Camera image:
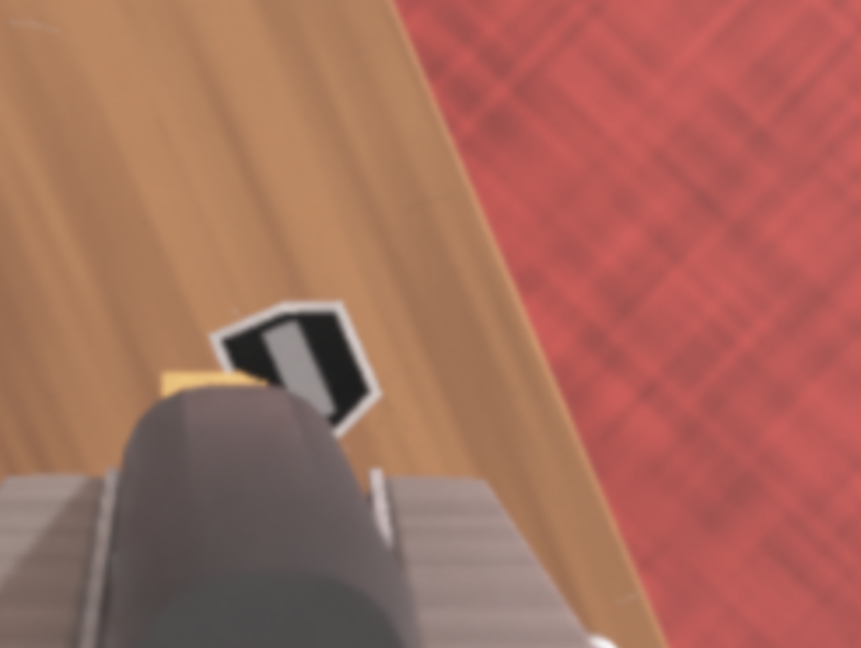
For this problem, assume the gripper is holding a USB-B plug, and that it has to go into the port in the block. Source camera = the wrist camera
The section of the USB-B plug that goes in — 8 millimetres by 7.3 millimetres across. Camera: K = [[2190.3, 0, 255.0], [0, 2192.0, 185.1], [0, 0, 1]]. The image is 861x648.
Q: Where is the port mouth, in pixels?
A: (299, 374)

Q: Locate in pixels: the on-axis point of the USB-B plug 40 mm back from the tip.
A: (256, 610)

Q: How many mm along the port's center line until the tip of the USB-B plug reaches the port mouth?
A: Can't tell exactly from nearly end-on: roughly 6 to 21 mm. A side view would help.

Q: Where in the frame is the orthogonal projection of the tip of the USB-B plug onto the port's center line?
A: (305, 406)

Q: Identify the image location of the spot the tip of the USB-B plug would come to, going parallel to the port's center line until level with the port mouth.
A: (225, 405)

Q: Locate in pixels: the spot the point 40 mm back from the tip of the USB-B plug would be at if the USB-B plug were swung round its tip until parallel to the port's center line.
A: (221, 630)

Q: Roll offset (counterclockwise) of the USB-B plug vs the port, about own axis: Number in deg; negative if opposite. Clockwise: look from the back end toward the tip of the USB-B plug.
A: -24

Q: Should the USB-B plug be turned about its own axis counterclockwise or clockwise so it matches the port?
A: counterclockwise

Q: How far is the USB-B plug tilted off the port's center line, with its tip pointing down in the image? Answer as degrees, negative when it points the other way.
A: 1

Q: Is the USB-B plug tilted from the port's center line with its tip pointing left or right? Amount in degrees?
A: left, 2 degrees

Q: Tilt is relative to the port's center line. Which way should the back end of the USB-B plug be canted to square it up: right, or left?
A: It should be canted left.

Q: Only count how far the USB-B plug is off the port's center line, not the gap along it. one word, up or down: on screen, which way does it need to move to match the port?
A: up
